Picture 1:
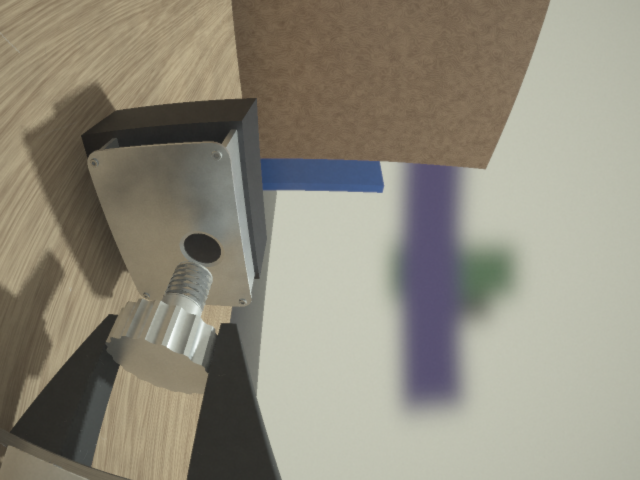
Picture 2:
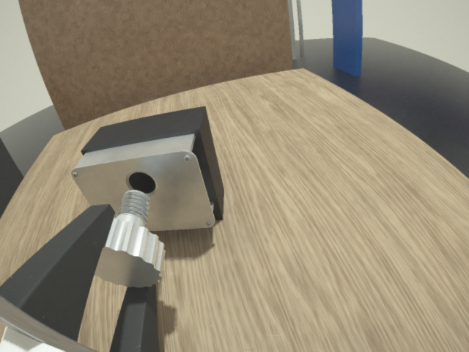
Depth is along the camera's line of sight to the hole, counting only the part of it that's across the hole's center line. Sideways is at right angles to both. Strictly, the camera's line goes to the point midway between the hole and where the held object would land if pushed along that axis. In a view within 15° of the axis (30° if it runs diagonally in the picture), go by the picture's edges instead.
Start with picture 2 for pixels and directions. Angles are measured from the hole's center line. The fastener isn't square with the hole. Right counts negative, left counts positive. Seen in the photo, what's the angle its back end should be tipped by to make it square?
4°
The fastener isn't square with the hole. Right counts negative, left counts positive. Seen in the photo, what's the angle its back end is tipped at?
-4°
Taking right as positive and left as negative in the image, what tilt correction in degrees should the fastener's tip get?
4°
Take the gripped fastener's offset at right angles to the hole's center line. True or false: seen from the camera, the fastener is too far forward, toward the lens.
True
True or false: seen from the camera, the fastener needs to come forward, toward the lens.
False
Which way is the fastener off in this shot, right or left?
It's off to the right.
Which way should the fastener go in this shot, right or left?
It should go left.
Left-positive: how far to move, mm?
1 mm
